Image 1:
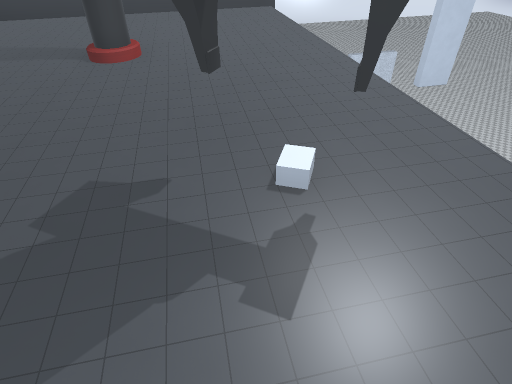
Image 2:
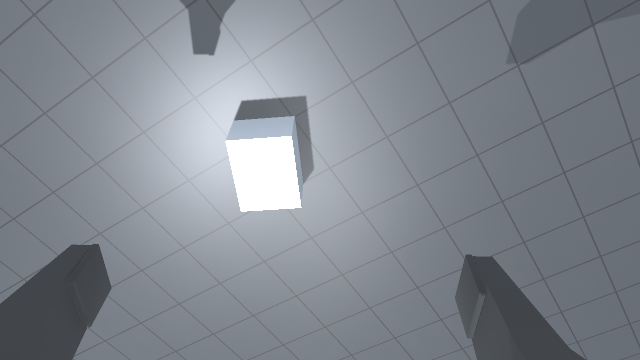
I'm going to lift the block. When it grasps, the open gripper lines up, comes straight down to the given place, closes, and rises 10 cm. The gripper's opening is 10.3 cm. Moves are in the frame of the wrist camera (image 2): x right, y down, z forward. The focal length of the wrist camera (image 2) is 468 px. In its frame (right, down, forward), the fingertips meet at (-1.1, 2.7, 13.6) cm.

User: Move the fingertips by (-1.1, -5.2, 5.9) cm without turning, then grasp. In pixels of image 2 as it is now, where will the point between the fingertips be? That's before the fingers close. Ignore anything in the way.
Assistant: (267, 119)

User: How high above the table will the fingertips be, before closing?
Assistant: 0.8 cm

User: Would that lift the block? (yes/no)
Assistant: yes
